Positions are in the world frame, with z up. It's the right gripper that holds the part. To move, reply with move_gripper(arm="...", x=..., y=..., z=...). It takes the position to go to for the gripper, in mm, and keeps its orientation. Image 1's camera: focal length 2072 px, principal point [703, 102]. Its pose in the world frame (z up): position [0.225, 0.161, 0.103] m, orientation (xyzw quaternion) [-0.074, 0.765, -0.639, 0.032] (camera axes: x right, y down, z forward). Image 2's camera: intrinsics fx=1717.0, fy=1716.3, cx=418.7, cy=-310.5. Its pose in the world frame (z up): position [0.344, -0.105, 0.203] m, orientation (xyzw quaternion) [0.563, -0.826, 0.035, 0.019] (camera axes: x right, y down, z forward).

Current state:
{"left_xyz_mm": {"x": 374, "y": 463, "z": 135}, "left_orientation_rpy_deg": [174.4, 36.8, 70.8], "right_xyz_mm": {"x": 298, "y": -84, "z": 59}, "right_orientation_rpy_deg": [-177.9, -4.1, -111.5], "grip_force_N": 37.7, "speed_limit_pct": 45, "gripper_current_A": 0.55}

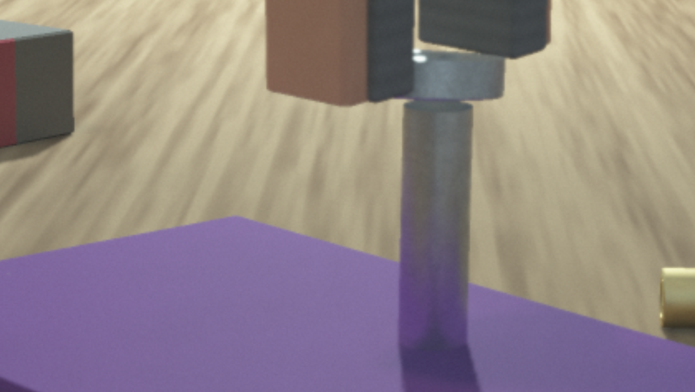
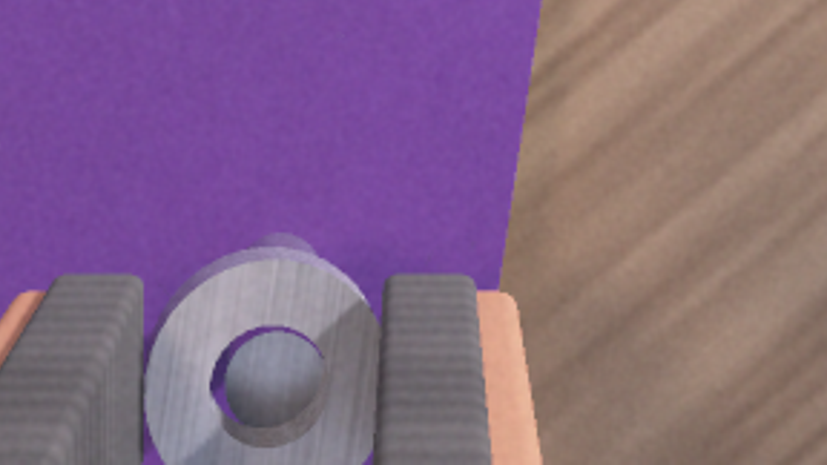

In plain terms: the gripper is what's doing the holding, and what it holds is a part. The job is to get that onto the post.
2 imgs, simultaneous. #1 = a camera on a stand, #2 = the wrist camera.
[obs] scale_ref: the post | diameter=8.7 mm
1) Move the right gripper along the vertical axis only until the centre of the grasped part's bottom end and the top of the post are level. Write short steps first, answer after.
Now at {"x": 298, "y": -84, "z": 59}
Move by {"x": 0, "y": 0, "z": -1}
x: 298 + 0 = 298
y: -84 + 0 = -84
z: 59 - 1 = 58
So: move_gripper(arm="right", x=298, y=-84, z=58)
